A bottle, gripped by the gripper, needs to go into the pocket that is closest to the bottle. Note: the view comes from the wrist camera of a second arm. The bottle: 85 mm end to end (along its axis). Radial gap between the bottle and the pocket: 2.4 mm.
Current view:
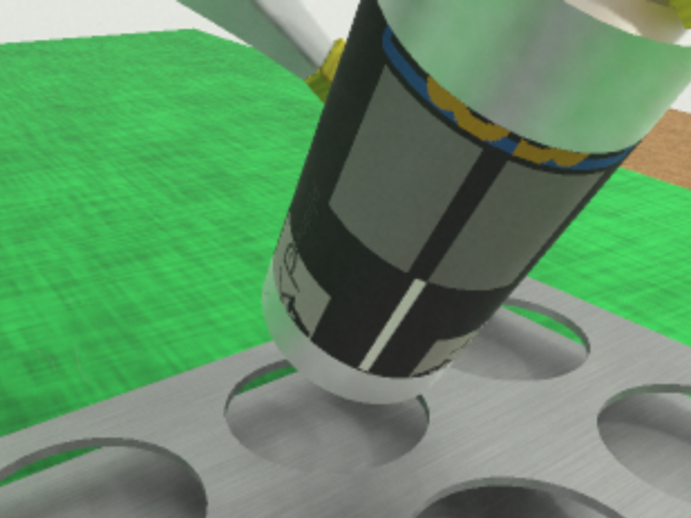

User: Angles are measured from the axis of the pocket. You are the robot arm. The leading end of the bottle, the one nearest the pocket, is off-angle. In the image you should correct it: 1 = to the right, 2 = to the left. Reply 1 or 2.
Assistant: 1

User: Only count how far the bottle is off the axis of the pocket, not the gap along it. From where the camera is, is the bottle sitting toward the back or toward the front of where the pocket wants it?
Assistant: back

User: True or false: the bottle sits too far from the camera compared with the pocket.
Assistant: True

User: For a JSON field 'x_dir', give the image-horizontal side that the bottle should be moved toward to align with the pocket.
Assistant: left

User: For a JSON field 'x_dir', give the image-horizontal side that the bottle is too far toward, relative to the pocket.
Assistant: right

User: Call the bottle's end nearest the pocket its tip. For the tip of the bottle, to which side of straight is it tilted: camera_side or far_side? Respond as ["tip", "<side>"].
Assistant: ["tip", "far_side"]
